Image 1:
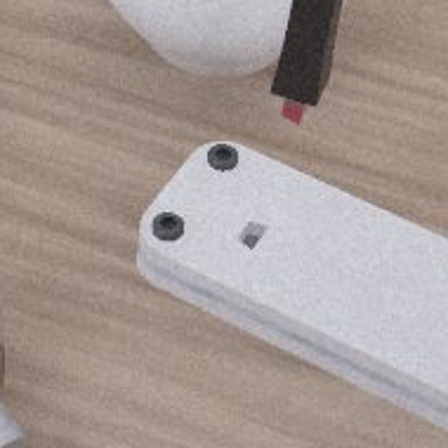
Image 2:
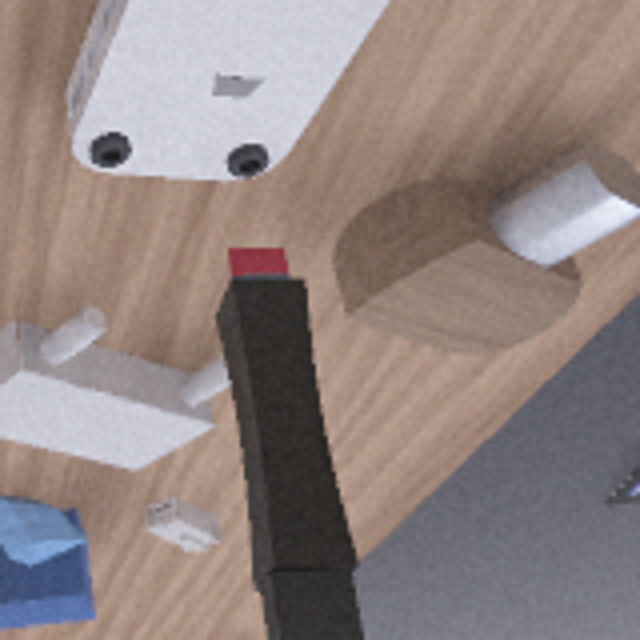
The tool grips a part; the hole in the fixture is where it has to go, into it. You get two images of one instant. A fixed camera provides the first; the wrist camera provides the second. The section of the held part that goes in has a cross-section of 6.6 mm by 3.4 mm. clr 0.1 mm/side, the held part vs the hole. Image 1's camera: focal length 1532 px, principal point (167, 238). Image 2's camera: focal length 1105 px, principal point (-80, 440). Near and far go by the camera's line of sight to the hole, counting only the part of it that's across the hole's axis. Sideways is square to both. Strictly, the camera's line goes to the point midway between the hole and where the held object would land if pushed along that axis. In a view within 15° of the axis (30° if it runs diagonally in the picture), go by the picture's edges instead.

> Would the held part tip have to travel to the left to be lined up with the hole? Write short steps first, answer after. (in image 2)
Tip at (252, 256), hole at (234, 86)
Gap along the axis ≈ 28.8 mm
Pushed straight in, it lands at (214, 71)
Its miss has a component of 17.0 px to the left
Scale that way ≈ 8.16 px/mm
Offset = 17.0 / 8.16 = 2.1 mm
Answer: no

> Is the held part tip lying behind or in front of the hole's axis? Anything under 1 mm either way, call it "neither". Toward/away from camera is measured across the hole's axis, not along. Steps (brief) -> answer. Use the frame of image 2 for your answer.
Image 2: tip at (252, 256), hole at (234, 86)
Image 1: tip at (295, 110), hole at (251, 233)
Let g be the gap along the axis, d the offset away from image 2's camera, and s the offset to the right in image 2
s ≈ -2.1 mm
In image 2 it looks 19.2 mm out along the axis: 0.76 g + 0.65 d + 0.01 s = 19.2
In image 1 it looks 3.5 mm across the axis (right is positive): -0.98 d + 0.18 s = 3.5
Solving: g = 28.7 mm, d = -4.0 mm
Answer: in front

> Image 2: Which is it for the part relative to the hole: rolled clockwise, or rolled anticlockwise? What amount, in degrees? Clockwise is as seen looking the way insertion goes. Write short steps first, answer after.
Across its tip, its midline runs from (225, 257) to (279, 256)
Matched to the hole, that would run from (226, 254) to (278, 259)
So it's rolled about 9° anticlockwise
Answer: anticlockwise, 9 degrees

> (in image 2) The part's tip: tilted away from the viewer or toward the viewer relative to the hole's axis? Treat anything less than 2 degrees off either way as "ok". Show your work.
Tip at (252, 256)
30 mm back along its center line: (290, 491)
If it were straight, that would be at (300, 492)
The difference has a component of 1.8 px toward the viewer
At about 3.45 px/mm, that's 1.8 / 3.45 = 0.5 mm
Its tail end leans asin(0.5 / 30) = 1° that way, so its tip points away from the viewer
Answer: ok
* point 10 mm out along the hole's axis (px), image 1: (258, 195)
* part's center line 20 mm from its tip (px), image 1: (314, 15)
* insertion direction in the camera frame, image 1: [-0.07, 0.65, 0.75]
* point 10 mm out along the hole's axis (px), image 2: (247, 146)
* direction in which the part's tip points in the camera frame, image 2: [0.00, -0.90, 0.44]
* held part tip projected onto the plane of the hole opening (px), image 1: (273, 225)
